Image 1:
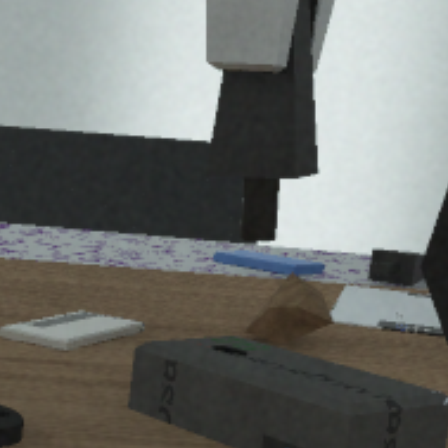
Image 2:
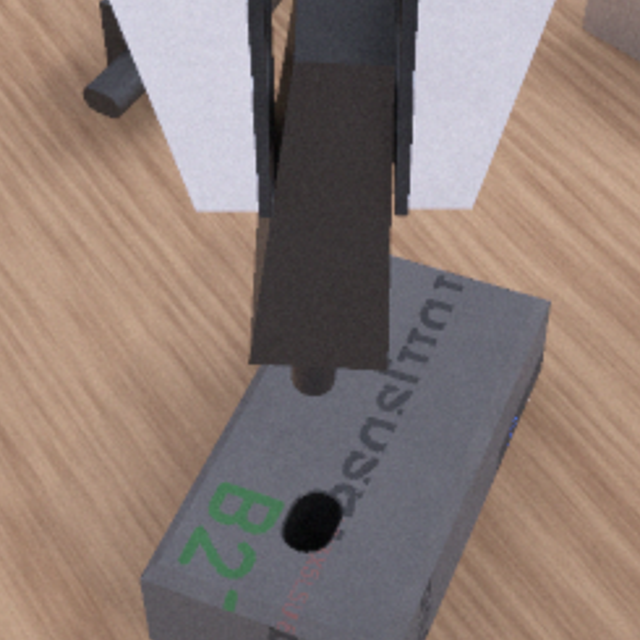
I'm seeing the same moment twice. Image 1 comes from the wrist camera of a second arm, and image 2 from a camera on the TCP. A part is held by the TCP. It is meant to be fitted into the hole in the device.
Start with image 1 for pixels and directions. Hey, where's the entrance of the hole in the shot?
(230,350)
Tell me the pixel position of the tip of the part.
(257,239)
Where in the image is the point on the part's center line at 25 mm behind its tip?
(266,95)
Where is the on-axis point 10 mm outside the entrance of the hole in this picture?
(237,297)
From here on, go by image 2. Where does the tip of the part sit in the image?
(313,369)
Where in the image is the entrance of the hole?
(312,520)
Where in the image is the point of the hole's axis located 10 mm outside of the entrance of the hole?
(310,461)
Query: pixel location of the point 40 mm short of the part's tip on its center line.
(342,44)
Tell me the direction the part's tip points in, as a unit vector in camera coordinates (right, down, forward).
[-0.03, 0.60, 0.80]
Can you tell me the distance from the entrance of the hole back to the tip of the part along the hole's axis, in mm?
20.9 mm
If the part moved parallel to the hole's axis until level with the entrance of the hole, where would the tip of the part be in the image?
(316,500)
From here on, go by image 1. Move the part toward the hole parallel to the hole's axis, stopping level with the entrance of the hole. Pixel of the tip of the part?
(241,352)
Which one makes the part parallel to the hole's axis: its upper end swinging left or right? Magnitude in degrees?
right, 5°
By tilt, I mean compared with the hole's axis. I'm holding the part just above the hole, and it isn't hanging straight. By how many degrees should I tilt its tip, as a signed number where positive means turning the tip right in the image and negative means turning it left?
-5°
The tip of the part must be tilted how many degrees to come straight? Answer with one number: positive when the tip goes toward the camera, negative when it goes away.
+2°
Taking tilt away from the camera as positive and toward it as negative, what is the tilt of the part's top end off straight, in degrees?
-2°
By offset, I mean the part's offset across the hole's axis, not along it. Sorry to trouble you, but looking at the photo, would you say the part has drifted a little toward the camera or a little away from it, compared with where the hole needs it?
toward
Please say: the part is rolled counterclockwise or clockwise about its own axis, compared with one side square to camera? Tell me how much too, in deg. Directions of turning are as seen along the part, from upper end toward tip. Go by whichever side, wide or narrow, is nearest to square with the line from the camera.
Hard to tell from this view: somewhere between 39° clockwise and 8° clockwise. I'd look again from closer, or from another side.
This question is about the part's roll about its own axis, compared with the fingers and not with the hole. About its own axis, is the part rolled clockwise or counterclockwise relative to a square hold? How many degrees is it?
clockwise, 1°
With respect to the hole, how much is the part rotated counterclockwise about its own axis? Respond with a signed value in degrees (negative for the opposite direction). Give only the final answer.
21
